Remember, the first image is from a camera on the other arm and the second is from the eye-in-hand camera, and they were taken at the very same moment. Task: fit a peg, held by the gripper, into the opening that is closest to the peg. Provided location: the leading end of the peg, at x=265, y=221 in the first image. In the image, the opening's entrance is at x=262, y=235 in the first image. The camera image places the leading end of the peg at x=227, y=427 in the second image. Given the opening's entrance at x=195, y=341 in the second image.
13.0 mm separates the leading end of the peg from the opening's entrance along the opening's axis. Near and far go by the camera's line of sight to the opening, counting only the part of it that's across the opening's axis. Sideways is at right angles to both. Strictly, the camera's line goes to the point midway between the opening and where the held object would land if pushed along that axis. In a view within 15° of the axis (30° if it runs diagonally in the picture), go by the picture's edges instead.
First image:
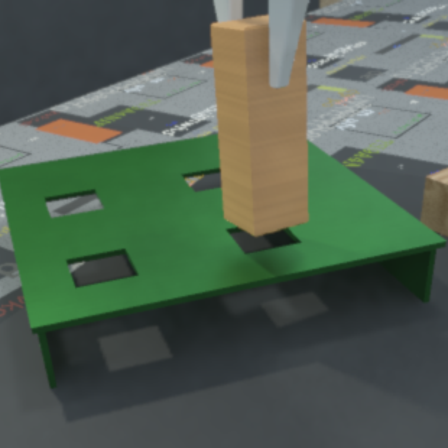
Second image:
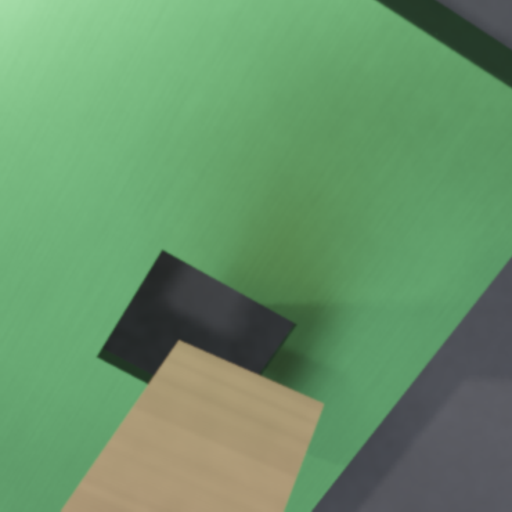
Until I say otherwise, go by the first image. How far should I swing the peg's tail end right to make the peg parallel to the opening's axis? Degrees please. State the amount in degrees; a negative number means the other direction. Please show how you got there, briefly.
Leading end at x=265, y=221
50 mm back along its center line: x=260, y=105
If it were straight, that would be at x=264, y=107
The difference has a component of 3.8 px left
At about 2.48 px/mm, that's 3.8 / 2.48 = 1.5 mm
Its tail end leans asin(1.5 / 50) = 2° that way, so its leading end points right
Answer: 2

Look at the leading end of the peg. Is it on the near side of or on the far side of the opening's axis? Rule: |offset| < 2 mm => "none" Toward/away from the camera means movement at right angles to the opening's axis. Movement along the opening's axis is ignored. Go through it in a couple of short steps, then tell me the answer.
The first image: leading end at x=265, y=221, opening at x=262, y=235
The second image: leading end at x=227, y=427, opening at x=195, y=341
Let g be the gap along the axis, d the offset away from the first image's camera, and s the offset to the right in the first image
s ≈ 1.3 mm
In the first image it looks 6.2 mm out along the axis: 0.9 g + 0.44 d = 6.2
In the second image it looks 11.6 mm across the axis (right is positive): -0.88 d + 0.47 s = 11.6
Solving: g = 13.0 mm, d = -12.5 mm
Answer: near side

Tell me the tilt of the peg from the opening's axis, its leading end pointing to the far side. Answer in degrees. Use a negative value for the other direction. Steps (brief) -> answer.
Leading end at x=265, y=221
50 mm back along its center line: x=260, y=105
If it were straight, that would be at x=264, y=107
The difference has a component of 3.1 px to the far side
At about 0.74 px/mm, that's 3.1 / 0.74 = 4.2 mm
Its tail end leans asin(4.2 / 50) = 5° that way, so its leading end points to the near side
Answer: -5

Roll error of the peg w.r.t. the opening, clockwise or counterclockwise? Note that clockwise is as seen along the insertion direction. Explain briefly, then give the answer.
Across its leading end, its midline runs from x=240, y=228 to x=289, y=215
Matched to the opening, that would run from x=238, y=226 to x=291, y=216
So it's rolled about 9° counterclockwise
Answer: counterclockwise

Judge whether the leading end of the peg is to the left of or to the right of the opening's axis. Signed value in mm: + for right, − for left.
1.3

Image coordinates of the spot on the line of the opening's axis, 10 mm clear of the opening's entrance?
x=262, y=216

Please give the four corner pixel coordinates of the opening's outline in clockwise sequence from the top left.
x=225, y=229, x=279, y=218, x=302, y=242, x=245, y=254

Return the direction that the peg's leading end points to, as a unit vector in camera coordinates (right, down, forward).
[0.08, 0.87, 0.49]

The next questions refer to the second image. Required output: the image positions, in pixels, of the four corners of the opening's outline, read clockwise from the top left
x=162, y=249, x=297, y=324, x=226, y=425, x=96, y=357

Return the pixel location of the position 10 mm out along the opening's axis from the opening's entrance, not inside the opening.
x=180, y=372

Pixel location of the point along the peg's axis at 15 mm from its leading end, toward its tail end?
x=199, y=482

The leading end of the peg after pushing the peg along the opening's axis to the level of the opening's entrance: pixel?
x=243, y=383

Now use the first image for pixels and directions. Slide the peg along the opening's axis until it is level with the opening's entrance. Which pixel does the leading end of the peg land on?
x=265, y=248
